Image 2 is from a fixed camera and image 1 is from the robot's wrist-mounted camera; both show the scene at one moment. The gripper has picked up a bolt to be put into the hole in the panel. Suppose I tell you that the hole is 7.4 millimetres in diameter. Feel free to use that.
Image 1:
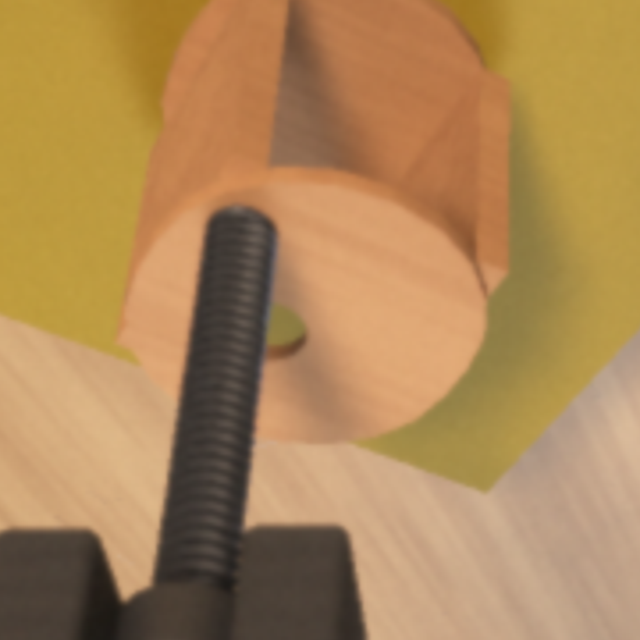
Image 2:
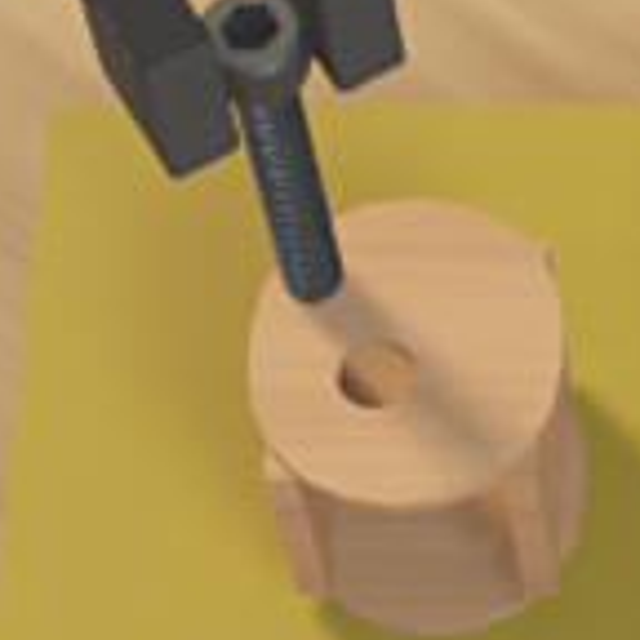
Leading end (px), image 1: (242, 230)
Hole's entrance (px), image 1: (264, 331)
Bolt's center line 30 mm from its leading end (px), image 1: (202, 528)
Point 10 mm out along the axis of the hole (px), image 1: (253, 420)
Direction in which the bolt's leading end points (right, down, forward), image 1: [-0.02, -0.81, 0.59]
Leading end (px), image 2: (313, 278)
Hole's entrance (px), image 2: (375, 373)
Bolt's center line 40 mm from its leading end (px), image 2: (255, 50)
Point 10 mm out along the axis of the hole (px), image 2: (362, 321)
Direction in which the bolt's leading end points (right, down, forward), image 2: [-0.01, 0.49, 0.87]
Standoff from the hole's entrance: 0.2 mm
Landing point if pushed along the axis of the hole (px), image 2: (313, 279)
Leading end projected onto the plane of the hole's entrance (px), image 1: (242, 228)
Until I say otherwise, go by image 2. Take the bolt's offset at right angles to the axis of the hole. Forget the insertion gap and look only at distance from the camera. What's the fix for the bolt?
Move it toward the camera.
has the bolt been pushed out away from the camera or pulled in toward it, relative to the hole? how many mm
pushed out away from the camera, 11.4 mm
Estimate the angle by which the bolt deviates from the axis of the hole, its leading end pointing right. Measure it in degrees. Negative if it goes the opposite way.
0
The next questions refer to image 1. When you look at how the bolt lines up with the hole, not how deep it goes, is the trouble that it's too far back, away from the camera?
No
